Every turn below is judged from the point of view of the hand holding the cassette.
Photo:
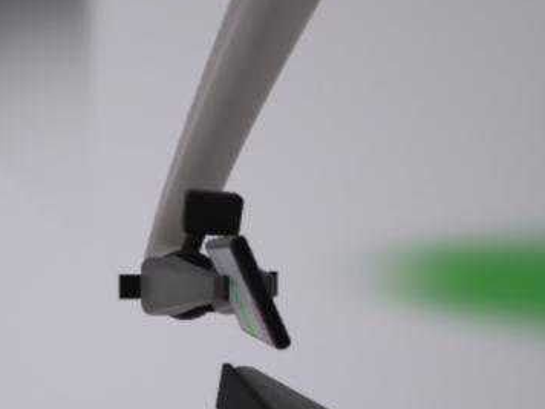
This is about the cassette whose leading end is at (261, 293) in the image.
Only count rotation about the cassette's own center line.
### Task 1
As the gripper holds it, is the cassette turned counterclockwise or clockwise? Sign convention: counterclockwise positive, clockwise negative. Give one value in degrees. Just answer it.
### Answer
-24
